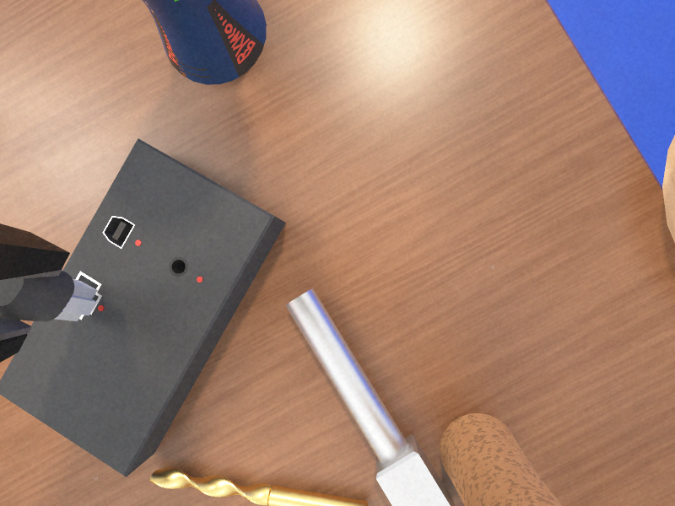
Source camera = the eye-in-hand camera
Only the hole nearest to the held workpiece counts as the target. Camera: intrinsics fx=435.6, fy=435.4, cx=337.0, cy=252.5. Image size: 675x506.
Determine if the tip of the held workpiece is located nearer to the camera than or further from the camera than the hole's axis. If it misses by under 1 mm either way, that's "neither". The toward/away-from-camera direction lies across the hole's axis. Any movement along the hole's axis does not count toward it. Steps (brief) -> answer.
Tip at (79, 301), hole at (80, 295)
Gap along the axis ≈ 5.3 mm
Pushed straight in, it lands at (89, 300)
Its miss has a component of 8.8 px nearer to the camera
Scale that way ≈ 2.78 px/mm
Offset = 8.8 / 2.78 = 3.2 mm
Answer: nearer
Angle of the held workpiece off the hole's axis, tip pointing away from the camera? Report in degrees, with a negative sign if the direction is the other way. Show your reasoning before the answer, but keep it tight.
Tip at (79, 301)
30 mm back along its center line: (15, 289)
If it were straight, that would be at (3, 308)
The difference has a component of 11.9 px nearer to the camera
At about 3.59 px/mm, that's 11.9 / 3.59 = 3.3 mm
Its back end leans asin(3.3 / 30) = 6° that way, so its tip points further from the camera
Answer: 6
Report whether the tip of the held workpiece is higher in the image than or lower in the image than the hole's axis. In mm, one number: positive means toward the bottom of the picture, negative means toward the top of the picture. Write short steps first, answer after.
Tip at (79, 301), hole at (80, 295)
Gap along the axis ≈ 5.3 mm
Pushed straight in, it lands at (89, 300)
Its miss has a component of 5.5 px toward the bottom of the picture
Scale that way ≈ 2.92 px/mm
Offset = 5.5 / 2.92 = 1.9 mm
Answer: 1.9
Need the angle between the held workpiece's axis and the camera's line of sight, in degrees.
30
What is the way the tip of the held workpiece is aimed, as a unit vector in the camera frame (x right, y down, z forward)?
[-0.02, 0.21, 0.98]
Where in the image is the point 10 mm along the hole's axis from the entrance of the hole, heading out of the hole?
(60, 297)
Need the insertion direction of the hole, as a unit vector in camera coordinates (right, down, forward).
[0.08, 0.04, 1.00]
